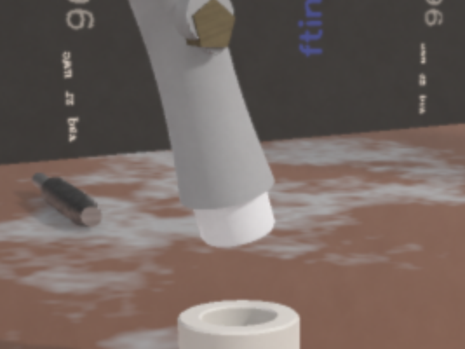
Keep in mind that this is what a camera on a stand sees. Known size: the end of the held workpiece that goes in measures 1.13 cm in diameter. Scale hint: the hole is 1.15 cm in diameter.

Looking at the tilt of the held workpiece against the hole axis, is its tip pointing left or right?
right

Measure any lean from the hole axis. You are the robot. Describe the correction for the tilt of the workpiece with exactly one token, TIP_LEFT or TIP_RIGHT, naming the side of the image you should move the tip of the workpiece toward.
TIP_LEFT

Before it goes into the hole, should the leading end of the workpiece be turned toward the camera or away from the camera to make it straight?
toward

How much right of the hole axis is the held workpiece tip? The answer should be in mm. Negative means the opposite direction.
0.5

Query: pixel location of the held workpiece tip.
[238, 231]

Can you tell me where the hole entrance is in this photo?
[238, 315]

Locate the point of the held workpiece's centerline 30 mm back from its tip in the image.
[185, 38]

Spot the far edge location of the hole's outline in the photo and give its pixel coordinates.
[238, 305]

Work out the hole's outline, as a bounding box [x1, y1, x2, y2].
[201, 305, 275, 325]

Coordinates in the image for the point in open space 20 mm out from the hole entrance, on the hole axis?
[234, 188]

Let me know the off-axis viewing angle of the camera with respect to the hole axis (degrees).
74 deg

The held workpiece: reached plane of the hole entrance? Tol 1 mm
no

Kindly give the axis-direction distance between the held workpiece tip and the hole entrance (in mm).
13.4 mm

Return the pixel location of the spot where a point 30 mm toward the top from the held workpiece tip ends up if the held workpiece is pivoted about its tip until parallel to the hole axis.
[231, 28]

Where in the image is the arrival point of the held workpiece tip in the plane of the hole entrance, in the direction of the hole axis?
[241, 315]

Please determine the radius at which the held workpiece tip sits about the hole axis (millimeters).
0.5 mm

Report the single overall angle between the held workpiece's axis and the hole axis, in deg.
16 deg
